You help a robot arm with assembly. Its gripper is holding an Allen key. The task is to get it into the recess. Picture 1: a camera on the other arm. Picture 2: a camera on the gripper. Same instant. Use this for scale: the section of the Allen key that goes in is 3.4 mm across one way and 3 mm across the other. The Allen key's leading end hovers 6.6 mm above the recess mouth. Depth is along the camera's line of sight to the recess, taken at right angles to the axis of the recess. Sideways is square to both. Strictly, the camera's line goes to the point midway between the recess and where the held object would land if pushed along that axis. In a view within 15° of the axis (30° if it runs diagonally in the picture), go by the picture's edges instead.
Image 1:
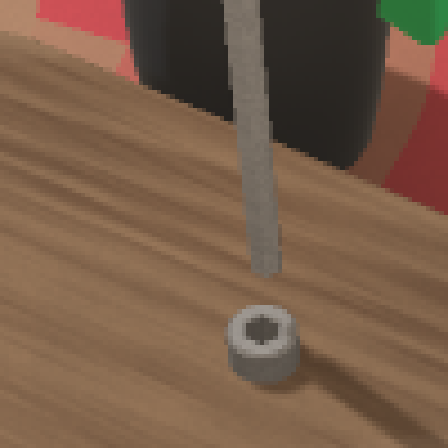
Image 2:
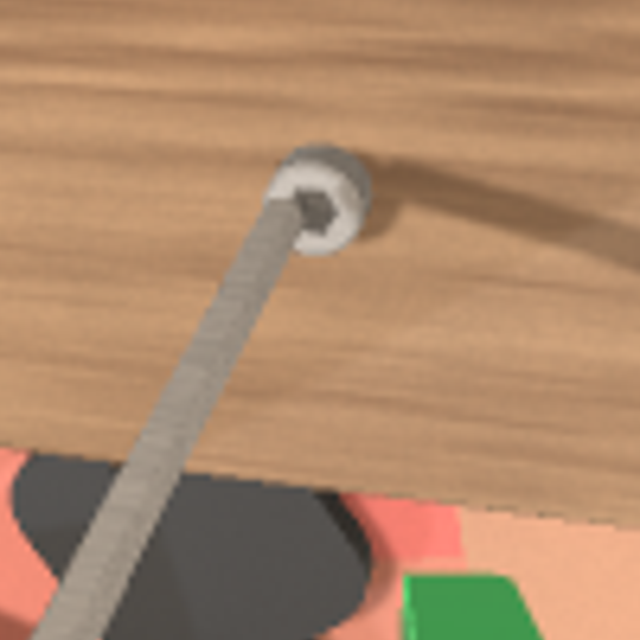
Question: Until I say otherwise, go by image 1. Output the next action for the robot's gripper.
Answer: Shift the Allen key 0.9 mm to the left and 2.4 mm toward the viewer. Then guide it straight in.
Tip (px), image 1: [266, 266]
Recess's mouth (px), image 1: [262, 329]
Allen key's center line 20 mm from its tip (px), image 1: [252, 116]
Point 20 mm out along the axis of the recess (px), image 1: [250, 185]
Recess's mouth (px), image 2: [311, 212]
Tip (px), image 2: [283, 216]
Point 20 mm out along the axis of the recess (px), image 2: [245, 336]
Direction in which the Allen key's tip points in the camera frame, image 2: [0.26, -0.35, 0.90]
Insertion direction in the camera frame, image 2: [0.26, -0.32, 0.91]
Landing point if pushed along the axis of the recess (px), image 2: [303, 180]
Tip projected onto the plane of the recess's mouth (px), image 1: [270, 311]

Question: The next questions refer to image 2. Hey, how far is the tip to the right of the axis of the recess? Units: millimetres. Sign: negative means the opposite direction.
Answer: -1.6

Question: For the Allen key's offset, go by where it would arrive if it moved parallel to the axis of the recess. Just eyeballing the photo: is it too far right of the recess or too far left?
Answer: It's too far left.
